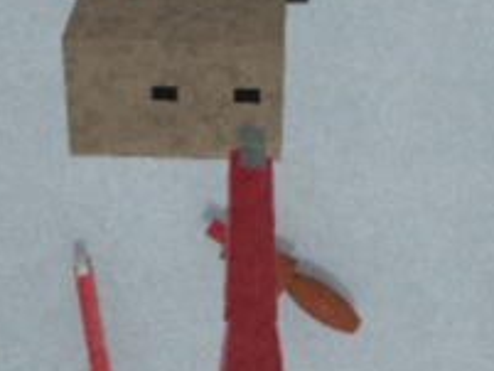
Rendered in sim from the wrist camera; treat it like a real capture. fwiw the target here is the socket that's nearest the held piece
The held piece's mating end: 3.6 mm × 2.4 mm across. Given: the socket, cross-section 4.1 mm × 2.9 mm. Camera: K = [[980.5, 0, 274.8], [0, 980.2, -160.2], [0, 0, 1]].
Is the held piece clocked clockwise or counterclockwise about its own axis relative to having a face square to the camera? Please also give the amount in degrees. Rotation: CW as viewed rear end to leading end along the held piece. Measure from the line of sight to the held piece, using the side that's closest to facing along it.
Hard to tell from this view: probably between 31 degrees clockwise and 1 degree clockwise. A closer look or another angle would help.

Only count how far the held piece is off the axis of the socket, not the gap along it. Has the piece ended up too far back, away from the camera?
No

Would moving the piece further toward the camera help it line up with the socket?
No

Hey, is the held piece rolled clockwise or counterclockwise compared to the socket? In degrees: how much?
Hard to tell from this view: somewhere between 19 degrees clockwise and 11 degrees counterclockwise. I'd look again from closer, or from another side.

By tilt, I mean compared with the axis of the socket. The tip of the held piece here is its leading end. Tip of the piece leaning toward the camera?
No

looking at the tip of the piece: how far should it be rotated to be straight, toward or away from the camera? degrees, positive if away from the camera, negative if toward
-2°
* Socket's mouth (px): [247, 95]
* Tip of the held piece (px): [250, 130]
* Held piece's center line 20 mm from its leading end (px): [250, 233]
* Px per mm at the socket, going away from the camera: 5.4
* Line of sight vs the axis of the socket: 38 degrees
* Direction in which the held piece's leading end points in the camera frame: [-0.02, -0.36, 0.93]
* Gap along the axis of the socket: 9 mm
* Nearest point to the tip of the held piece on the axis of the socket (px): [244, 137]
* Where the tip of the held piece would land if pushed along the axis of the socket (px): [253, 89]
